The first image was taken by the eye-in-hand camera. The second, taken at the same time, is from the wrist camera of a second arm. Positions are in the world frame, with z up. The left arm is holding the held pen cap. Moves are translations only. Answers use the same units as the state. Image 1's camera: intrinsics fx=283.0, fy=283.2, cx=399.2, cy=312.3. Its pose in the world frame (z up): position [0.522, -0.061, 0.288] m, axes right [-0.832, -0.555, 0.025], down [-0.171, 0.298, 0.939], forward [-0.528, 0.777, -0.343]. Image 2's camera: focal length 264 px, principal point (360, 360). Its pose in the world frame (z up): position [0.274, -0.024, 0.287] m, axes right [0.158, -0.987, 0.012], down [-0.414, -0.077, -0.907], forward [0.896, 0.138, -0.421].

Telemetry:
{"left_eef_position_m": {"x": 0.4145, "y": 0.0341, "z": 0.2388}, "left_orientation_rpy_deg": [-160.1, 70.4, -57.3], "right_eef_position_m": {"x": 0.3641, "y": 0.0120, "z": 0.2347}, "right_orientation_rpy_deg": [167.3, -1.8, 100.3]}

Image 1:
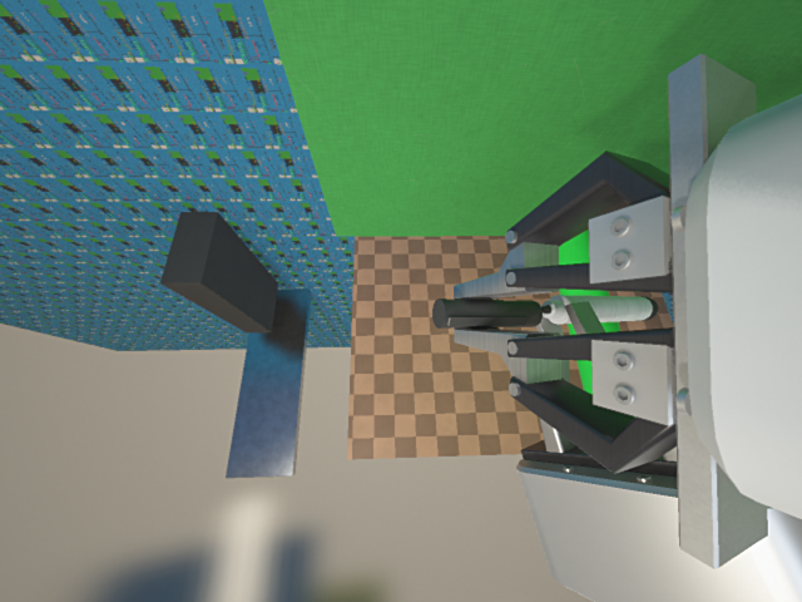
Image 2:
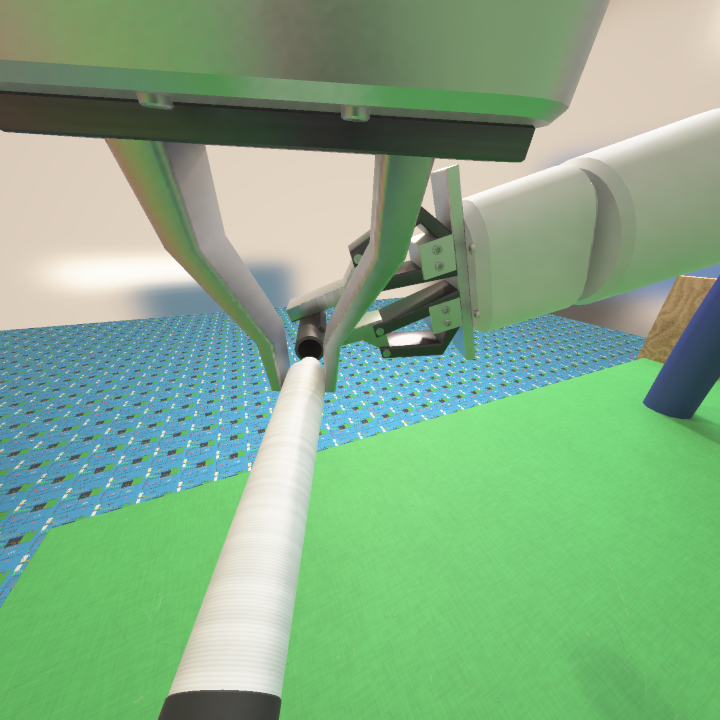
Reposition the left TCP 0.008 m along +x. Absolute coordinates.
{"x": 0.4225, "y": 0.0341, "z": 0.2388}
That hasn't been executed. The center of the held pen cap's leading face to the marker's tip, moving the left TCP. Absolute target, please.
{"x": 0.4097, "y": 0.0318, "z": 0.2363}
